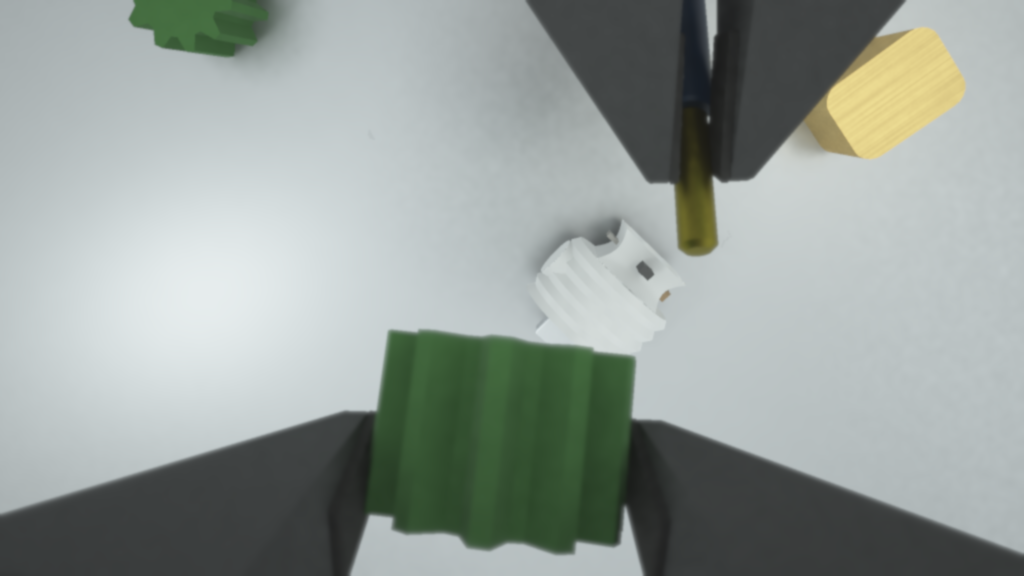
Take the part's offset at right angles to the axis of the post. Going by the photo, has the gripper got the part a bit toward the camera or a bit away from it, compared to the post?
A bit toward the camera, 5.3 mm.
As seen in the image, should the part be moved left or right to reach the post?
Right
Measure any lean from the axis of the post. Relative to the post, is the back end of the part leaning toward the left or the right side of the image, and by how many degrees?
Toward the left side, 6 degrees
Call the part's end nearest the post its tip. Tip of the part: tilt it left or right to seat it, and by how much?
Left by 6°
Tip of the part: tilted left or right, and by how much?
Right by 6°
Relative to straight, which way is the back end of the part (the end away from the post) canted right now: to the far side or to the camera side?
Far side
